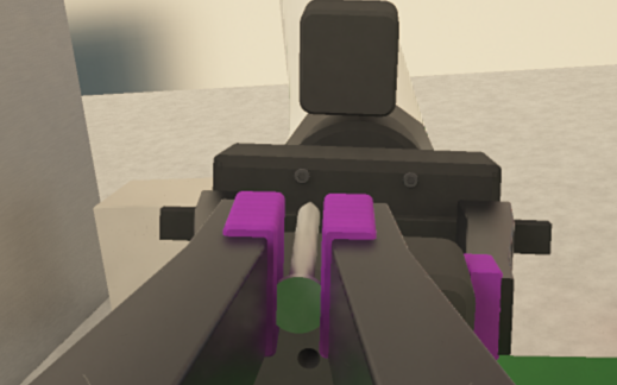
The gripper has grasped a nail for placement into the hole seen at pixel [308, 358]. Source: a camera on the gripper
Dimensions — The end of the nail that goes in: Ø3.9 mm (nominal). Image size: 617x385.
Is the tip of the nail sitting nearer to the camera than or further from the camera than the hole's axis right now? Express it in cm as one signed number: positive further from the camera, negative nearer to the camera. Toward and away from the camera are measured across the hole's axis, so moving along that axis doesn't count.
-3.21
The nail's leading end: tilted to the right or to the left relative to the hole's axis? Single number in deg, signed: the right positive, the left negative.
-2
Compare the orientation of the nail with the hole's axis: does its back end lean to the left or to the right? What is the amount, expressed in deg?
Right, 2°
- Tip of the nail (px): [310, 203]
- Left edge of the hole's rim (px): [297, 356]
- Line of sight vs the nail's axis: 20°
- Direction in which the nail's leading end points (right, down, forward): [-0.01, -0.22, 0.98]
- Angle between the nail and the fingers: 0°
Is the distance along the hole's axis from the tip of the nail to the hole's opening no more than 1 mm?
Yes
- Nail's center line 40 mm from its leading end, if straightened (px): [287, 301]
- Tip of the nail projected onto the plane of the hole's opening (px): [310, 202]
